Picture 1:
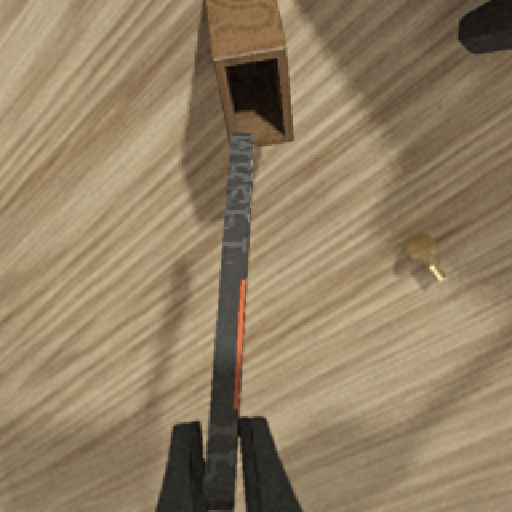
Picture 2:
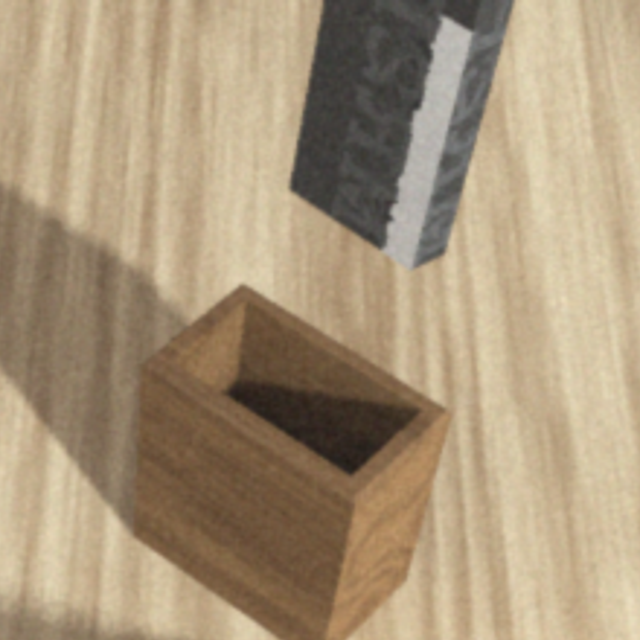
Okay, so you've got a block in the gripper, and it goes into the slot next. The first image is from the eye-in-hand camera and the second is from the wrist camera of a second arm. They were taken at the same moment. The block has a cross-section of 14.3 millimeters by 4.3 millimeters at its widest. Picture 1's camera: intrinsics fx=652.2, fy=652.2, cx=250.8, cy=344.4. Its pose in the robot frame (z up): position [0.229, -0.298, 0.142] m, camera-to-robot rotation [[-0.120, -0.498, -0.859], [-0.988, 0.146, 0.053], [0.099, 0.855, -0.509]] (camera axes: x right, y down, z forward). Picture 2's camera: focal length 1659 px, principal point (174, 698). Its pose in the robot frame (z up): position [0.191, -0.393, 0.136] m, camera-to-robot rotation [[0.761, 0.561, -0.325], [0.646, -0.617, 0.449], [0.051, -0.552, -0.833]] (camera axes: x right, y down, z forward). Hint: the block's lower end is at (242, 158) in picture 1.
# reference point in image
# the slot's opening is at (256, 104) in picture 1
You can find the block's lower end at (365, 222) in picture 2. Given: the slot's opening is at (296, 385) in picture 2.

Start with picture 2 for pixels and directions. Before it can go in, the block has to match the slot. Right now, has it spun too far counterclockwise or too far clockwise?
clockwise

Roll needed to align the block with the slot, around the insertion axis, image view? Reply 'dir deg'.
ccw 8

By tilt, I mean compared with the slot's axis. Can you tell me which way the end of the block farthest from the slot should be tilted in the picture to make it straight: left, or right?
Left

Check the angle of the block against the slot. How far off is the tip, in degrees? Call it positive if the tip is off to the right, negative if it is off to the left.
-2°

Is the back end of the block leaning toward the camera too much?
No

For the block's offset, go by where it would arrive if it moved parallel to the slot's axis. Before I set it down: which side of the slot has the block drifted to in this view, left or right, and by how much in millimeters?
Right, 3.5 millimeters

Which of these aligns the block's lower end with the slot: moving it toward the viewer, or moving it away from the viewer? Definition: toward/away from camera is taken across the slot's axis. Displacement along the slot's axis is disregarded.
toward

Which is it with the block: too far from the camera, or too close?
Too far from the camera, 3.2 mm.
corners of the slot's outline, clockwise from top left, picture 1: (224, 66), (277, 57), (285, 137), (238, 145)
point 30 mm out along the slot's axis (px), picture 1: (272, 208)
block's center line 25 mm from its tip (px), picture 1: (235, 261)
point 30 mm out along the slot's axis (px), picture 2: (340, 109)
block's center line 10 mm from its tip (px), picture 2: (390, 113)
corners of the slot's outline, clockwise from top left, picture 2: (172, 360), (246, 300), (423, 410), (351, 477)
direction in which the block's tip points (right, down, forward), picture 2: [-0.11, 0.66, 0.74]
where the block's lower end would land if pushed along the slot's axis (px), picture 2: (338, 367)
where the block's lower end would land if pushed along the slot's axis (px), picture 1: (235, 102)
